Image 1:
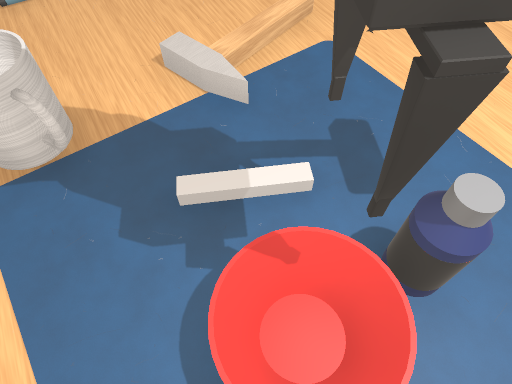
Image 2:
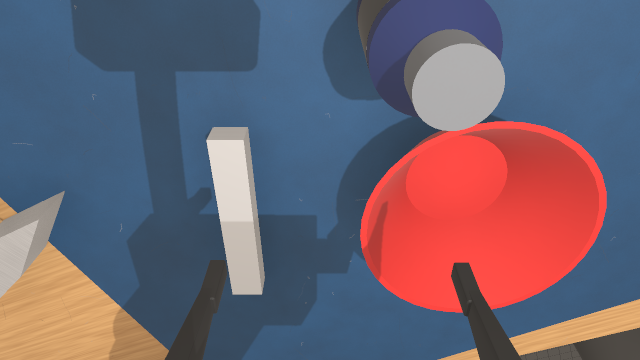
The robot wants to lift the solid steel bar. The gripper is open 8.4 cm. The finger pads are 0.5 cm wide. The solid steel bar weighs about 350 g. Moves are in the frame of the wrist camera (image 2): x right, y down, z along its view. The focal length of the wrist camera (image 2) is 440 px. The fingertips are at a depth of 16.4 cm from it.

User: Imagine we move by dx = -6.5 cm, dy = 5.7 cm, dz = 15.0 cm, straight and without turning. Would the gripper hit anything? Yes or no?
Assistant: No

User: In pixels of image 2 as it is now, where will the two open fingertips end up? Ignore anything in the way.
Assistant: (180, 304) and (298, 306)

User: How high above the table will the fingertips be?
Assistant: 2.4 cm
